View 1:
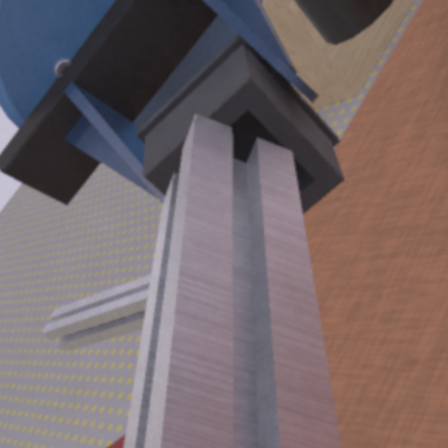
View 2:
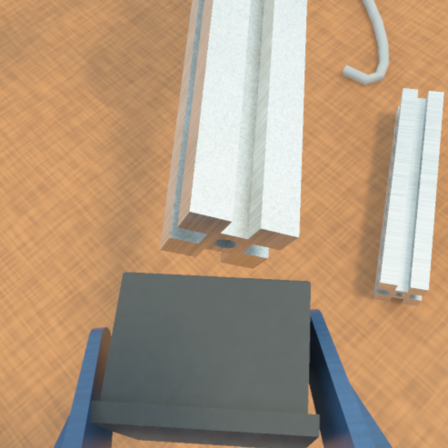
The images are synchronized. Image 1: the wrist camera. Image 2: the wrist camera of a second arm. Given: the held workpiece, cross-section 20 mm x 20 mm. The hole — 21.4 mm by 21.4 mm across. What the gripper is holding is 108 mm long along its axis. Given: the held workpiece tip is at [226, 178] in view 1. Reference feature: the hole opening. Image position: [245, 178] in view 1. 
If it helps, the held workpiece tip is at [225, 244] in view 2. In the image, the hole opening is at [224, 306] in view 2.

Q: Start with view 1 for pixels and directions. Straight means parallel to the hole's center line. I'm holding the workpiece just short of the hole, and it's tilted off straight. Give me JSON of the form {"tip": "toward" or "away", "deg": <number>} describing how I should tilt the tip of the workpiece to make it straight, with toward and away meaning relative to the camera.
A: {"tip": "toward", "deg": 3}
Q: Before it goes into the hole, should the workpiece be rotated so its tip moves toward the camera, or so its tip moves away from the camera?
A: It should be rotated so its tip moves toward the camera.
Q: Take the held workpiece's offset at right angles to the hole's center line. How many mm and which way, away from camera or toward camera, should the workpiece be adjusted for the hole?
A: 5 mm away from the camera.
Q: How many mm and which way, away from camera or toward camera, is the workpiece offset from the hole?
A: 5 mm toward the camera.
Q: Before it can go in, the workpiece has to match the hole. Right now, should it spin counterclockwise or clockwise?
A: clockwise
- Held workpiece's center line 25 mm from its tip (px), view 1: [225, 233]
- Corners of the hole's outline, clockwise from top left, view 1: [173, 177], [248, 109], [315, 180], [242, 241]
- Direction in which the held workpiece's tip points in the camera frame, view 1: [-0.06, -0.57, 0.82]
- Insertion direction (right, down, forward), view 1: [-0.11, -0.62, 0.78]
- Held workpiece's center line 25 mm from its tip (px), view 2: [235, 129]
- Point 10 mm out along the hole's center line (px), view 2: [228, 258]
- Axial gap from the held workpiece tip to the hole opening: 10 mm
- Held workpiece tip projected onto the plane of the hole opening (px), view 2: [220, 294]
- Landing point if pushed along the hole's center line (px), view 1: [224, 157]
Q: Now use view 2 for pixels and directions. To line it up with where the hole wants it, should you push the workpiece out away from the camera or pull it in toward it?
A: Push out
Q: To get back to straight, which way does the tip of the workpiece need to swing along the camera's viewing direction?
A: Toward the camera
